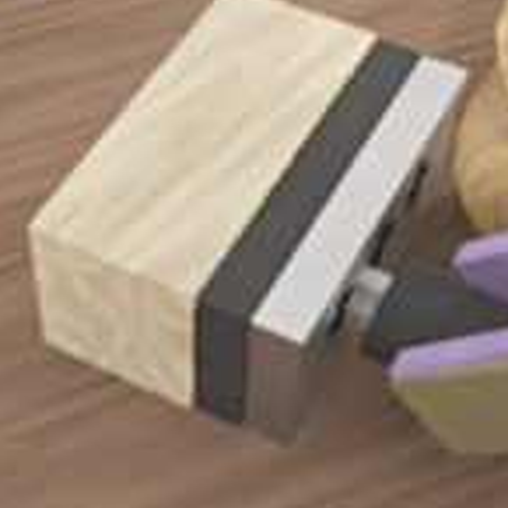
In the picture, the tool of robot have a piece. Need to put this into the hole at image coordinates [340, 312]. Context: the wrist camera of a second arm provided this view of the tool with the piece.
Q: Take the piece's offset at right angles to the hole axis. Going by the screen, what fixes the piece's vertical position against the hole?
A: Bring it lower

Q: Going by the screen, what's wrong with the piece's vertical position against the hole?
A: It's high

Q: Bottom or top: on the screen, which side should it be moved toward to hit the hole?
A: bottom
